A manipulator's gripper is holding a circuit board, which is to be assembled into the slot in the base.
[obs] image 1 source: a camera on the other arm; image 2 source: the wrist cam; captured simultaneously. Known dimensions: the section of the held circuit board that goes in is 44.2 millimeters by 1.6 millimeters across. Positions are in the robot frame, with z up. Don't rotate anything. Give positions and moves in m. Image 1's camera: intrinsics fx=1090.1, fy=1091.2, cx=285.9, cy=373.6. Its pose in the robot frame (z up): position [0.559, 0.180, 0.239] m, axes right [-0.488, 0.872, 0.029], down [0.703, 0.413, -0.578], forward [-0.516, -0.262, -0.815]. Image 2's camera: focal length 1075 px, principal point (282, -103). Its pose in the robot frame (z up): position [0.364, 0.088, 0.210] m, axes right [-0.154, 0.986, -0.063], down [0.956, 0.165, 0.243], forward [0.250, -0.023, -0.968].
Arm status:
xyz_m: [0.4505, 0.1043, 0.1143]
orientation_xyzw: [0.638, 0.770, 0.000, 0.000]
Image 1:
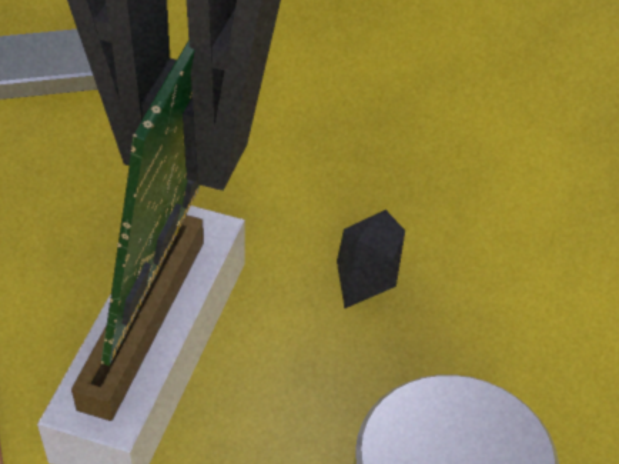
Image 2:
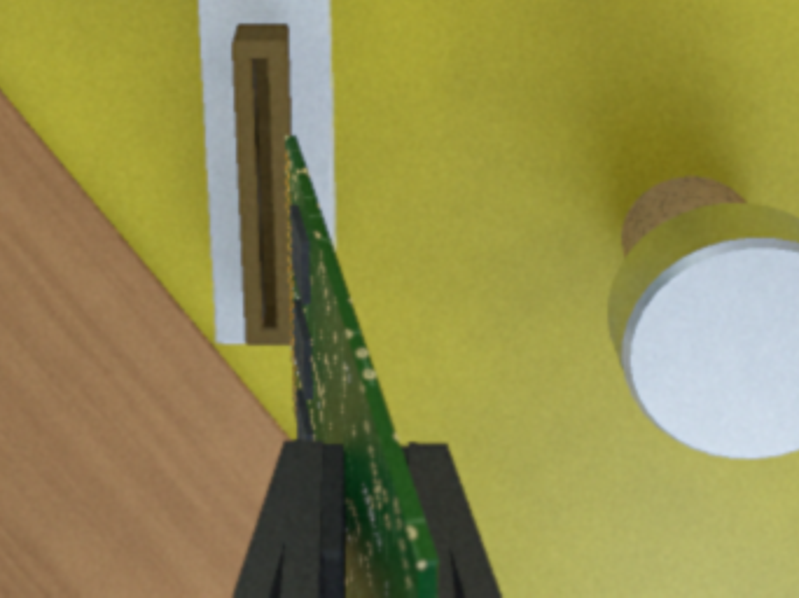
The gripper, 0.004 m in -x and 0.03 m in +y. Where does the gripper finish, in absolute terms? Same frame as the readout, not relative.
[0.4465, 0.1343, 0.1143]
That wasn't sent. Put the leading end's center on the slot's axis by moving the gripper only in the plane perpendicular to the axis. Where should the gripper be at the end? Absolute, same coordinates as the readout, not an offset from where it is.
[0.4479, 0.0986, 0.1143]
